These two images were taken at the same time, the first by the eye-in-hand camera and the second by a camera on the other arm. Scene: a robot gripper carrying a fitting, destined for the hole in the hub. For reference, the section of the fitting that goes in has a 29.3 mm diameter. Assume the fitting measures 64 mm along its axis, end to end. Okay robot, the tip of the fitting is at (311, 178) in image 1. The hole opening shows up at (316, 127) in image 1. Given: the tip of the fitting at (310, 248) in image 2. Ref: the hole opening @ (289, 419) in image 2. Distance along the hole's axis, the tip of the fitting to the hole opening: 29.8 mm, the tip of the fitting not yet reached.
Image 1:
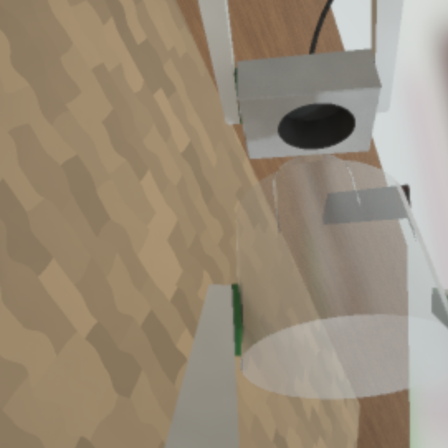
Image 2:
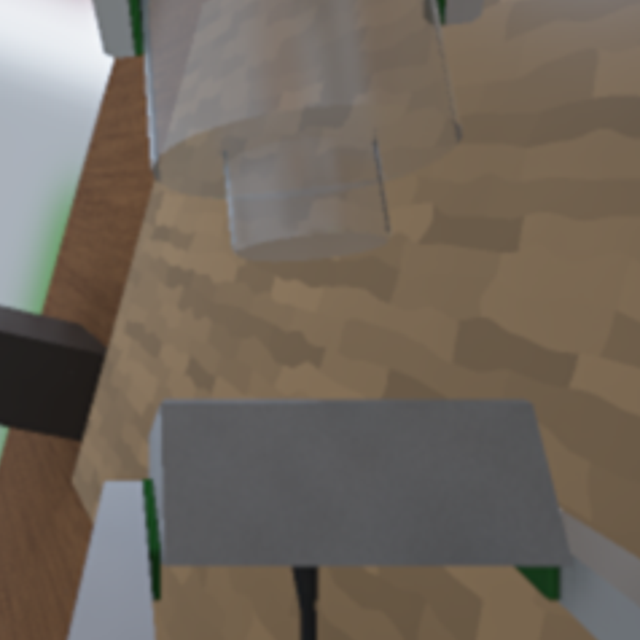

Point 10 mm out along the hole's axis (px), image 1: (319, 146)
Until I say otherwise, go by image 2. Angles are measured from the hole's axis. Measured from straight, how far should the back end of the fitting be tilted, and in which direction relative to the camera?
10.4°, away from the camera
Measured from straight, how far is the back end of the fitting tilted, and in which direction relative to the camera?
10.4°, toward the camera
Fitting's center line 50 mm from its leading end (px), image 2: (281, 13)
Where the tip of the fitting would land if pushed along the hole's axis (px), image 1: (303, 117)
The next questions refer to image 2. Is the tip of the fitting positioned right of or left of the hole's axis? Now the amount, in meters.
Right, 0.0074 m
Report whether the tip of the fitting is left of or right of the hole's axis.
Right
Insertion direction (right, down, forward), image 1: [0.02, -0.78, 0.63]
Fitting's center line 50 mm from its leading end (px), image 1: (338, 311)
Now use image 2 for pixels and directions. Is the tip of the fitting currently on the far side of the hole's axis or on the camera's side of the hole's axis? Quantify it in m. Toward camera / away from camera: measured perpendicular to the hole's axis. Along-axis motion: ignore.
Camera's side, 0.0066 m
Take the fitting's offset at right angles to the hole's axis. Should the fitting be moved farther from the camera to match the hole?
Yes
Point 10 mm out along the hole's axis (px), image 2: (283, 363)
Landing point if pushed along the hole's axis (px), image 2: (332, 412)
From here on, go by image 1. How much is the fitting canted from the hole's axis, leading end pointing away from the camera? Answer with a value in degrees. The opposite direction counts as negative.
+9.8
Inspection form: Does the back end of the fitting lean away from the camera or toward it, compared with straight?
The back end leans 9.8° toward the camera.
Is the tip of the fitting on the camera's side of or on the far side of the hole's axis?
Camera's side
